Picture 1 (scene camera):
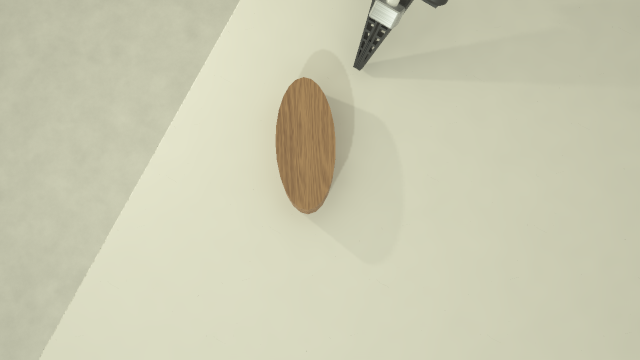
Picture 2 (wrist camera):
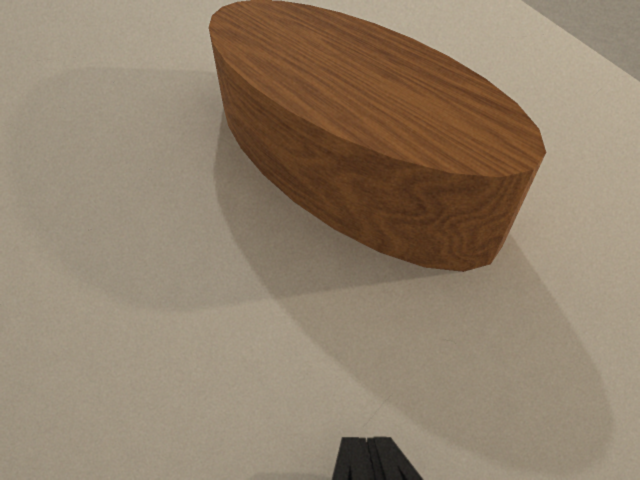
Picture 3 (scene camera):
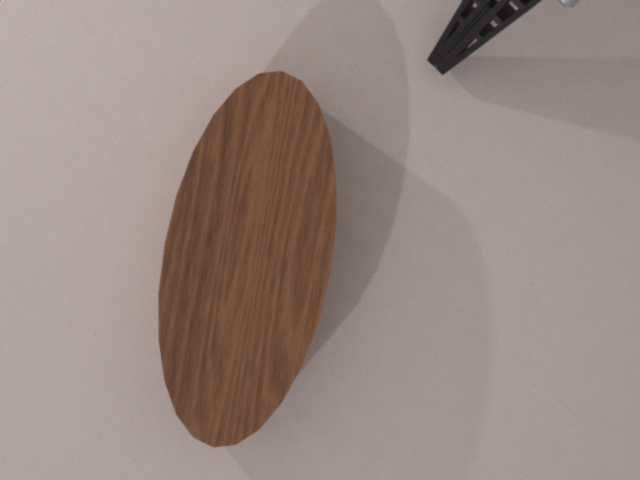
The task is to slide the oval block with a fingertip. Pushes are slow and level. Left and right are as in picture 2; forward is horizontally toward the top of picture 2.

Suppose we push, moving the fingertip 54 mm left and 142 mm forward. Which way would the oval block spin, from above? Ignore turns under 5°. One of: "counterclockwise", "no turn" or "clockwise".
no turn

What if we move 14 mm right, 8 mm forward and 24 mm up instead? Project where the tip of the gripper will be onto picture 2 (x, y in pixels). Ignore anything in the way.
(443, 376)

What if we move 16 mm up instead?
(372, 435)

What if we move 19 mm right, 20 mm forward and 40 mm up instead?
(480, 276)
